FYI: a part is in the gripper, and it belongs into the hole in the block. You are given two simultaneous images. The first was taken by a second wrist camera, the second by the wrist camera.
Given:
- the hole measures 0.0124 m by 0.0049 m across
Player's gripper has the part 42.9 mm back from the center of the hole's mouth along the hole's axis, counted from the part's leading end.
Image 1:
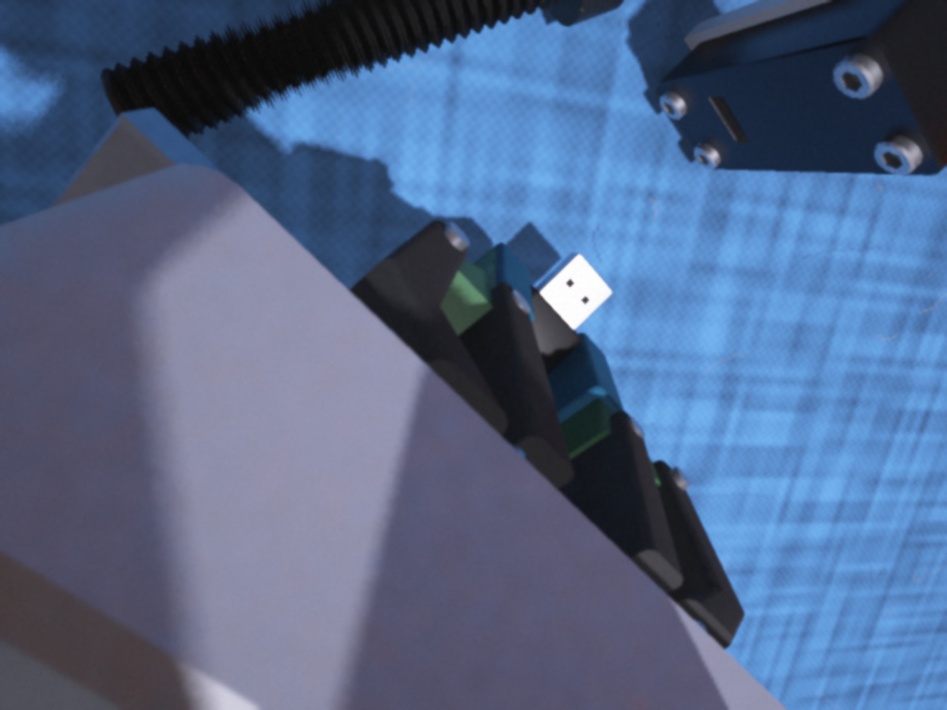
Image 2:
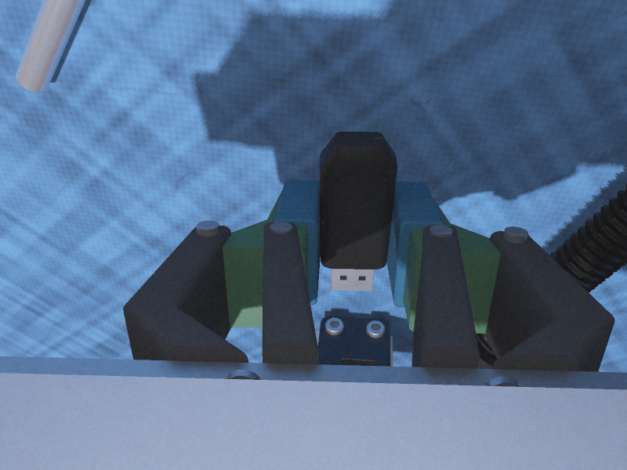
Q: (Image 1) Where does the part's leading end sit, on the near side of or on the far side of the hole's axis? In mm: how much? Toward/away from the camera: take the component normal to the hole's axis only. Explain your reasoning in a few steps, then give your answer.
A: Image 1: tip at (593, 271), hole at (729, 119)
Image 2: tip at (352, 285), hole at (357, 365)
Let g be the gap along the axis, d the offset away from image 1's camera, and s the offset downward in image 1
s ≈ 3.2 mm
In image 1 it looks 38.7 mm out along the axis: 0.89 g + 0.45 d - 0.01 s = 38.7
In image 2 it looks 22.5 mm out along the axis: 0.53 g + 0.77 d - 0.36 s = 22.5
Solving: g = 42.9 mm, d = 1.2 mm
So: 1.2 mm to the far side
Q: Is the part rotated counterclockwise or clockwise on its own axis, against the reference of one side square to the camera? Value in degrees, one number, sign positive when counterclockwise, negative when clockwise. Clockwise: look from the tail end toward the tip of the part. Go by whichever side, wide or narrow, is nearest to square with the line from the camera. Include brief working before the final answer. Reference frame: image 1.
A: Across its tip, its midline runs from (575, 251) to (609, 290)
Square to the camera, that would run from (573, 252) to (612, 291)
So it's rolled about 21° clockwise
So: -21
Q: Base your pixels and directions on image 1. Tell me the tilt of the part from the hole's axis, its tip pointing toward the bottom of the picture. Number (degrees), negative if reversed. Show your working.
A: Tip at (593, 271)
10 mm back along its center line: (560, 303)
If it were straight, that would be at (559, 303)
The difference has a component of 0.2 px toward the bottom of the picture
At about 4.56 px/mm, that's 0.2 / 4.56 = 0.0 mm
Its tail end leans asin(0.0 / 10) = 0° that way
So: 0
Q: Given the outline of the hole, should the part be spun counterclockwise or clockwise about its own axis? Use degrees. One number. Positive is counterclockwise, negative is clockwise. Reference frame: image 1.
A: -3
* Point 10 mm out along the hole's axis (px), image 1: (694, 153)
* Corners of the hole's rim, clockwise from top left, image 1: (707, 97), (721, 95), (750, 142), (736, 142)
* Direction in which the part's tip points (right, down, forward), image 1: [0.72, -0.70, -0.05]
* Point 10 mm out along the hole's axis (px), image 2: (358, 349)
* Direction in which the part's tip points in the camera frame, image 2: [0.01, 0.73, 0.69]
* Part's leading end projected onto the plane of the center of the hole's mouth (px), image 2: (347, 364)
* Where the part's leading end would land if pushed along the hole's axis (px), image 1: (737, 132)
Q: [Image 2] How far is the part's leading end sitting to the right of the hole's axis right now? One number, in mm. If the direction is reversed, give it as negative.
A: -3.4
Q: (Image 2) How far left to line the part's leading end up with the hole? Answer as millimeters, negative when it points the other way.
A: -3.4
